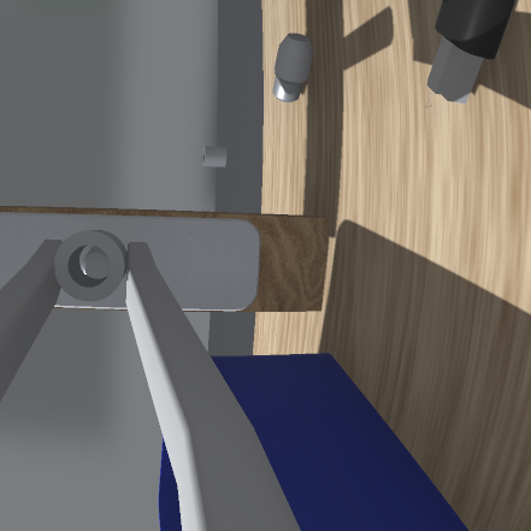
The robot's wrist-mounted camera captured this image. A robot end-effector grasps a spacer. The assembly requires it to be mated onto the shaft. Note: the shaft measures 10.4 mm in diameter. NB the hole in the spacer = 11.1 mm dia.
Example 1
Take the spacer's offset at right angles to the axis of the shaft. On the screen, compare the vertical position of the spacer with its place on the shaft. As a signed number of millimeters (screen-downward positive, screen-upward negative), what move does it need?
+4.4 mm
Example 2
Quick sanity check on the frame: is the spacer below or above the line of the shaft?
Above
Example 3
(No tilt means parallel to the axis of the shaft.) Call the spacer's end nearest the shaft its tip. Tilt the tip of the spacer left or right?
Left
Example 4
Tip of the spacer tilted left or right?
Right
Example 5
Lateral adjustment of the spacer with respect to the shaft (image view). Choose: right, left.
Left
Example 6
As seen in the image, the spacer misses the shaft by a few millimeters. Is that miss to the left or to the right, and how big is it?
To the right, 1.4 mm
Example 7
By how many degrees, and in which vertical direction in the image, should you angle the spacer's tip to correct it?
3° up
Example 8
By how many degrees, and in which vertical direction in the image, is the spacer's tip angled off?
3° down
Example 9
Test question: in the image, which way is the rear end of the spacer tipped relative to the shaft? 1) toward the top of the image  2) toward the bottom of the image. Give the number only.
1
